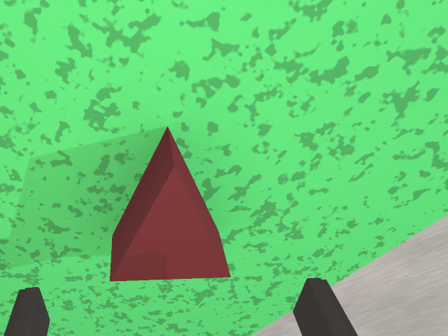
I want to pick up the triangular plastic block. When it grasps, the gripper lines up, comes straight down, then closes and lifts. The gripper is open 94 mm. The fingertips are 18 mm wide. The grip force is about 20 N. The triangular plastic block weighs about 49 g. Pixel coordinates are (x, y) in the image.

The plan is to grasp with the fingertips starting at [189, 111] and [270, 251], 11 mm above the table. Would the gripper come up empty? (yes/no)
yes
